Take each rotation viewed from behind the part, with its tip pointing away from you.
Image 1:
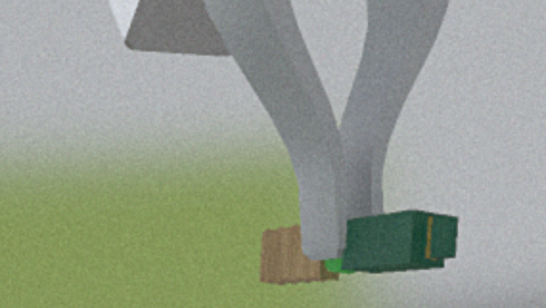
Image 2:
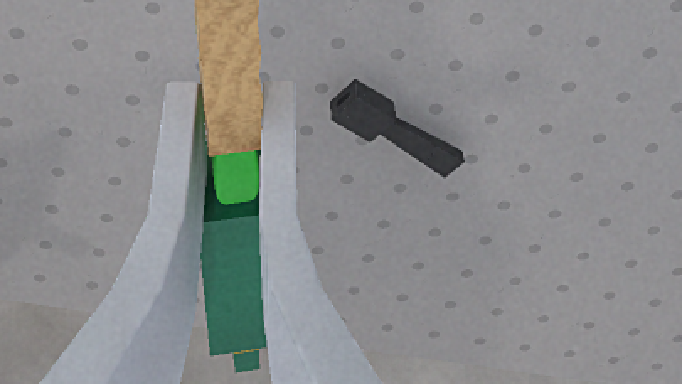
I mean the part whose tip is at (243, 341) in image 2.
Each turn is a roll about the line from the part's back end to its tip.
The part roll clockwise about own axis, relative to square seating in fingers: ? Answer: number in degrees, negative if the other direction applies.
-8.5
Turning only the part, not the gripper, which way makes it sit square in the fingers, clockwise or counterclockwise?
Clockwise
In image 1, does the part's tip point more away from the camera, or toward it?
Toward
